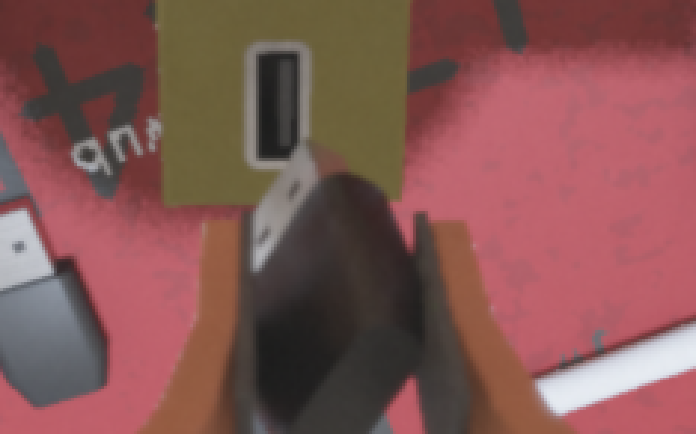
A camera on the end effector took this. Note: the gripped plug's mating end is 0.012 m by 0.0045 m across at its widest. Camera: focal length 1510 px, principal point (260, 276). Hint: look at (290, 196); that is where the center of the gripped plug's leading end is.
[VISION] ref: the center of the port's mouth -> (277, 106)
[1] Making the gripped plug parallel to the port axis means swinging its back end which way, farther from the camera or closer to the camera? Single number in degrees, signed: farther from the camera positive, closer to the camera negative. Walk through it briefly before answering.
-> If it were straight, the gripped plug would be seen about 25° from end-on
It's seen about 28° from end-on
Its back end leans 28 - 25 = 3° farther from the camera, so its tip points closer to the camera
So: -3
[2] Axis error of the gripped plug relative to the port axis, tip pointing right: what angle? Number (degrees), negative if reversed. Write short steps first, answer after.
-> Tip at (290, 196)
30 mm back along its center line: (345, 369)
If it were straight, that would be at (312, 361)
The difference has a component of 31.7 px right
At about 12.99 px/mm, that's 31.7 / 12.99 = 2.4 mm
Its back end leans asin(2.4 / 30) = 5° that way, so its tip points left
So: -5
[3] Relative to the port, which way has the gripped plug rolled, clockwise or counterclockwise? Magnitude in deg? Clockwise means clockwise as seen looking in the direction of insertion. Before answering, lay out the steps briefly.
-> Across its tip, its midline runs from (257, 245) to (325, 145)
Matched to the port, that would run from (290, 252) to (291, 138)
So it's rolled about 31° clockwise
So: 31° clockwise
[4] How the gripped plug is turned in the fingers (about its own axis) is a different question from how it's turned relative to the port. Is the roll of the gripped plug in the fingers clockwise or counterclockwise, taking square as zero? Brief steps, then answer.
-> Across its tip, its midline runs from (257, 245) to (325, 145)
Square in the fingers, that would run from (290, 252) to (291, 138)
So it's rolled about 32° clockwise
So: clockwise
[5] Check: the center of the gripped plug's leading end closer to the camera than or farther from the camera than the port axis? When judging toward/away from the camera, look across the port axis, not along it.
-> farther
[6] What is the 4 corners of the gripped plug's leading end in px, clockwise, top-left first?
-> (304, 134), (345, 155), (277, 255), (237, 236)
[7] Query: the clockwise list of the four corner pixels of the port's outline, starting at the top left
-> (255, 51), (301, 50), (299, 159), (255, 160)
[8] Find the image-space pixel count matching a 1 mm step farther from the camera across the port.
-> 8.9
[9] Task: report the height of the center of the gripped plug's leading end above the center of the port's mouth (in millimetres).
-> 18.9
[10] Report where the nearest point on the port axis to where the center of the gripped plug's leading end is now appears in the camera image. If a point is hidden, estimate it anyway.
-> (287, 180)
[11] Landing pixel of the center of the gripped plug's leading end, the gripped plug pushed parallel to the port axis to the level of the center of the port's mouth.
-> (281, 120)
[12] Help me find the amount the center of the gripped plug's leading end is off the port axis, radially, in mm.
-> 1.7
